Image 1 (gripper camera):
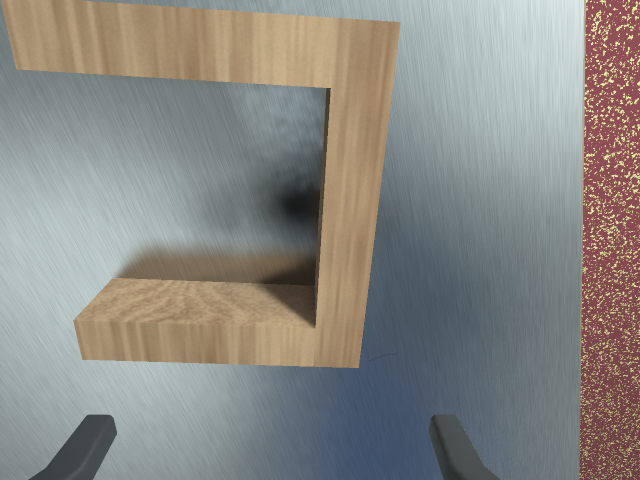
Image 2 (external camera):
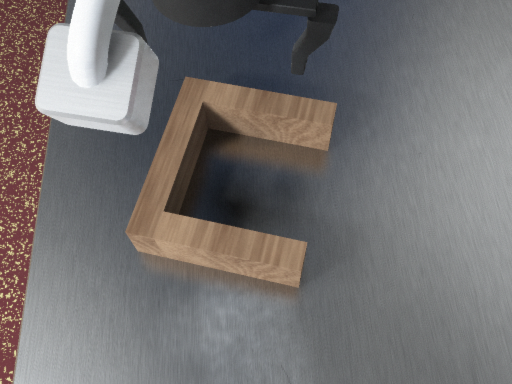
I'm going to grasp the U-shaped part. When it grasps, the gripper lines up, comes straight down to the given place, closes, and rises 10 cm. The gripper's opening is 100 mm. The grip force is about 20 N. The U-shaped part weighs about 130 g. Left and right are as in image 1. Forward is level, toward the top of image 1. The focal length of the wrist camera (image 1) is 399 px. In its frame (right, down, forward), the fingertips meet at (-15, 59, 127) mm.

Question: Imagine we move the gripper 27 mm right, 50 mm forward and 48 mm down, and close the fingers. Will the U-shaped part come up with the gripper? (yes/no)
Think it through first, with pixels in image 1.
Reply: Open fingertips: (217, 223) and (479, 227)
Their height above the table: 28 mm
Way in: clear.
The fingers overlap it by 7 mm from their tips.
Width at the pads: 18 mm
Once gripped, the pads press on it head-on.
Weight: about 130 g
Center of mass: (259, 205), 35 mm horizontally from the middle of where it's gripped
The pads can hold that.
Answer: yes

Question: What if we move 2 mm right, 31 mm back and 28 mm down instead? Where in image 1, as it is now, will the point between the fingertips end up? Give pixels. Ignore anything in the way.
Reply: (287, 423)

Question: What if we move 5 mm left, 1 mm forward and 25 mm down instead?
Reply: (267, 369)
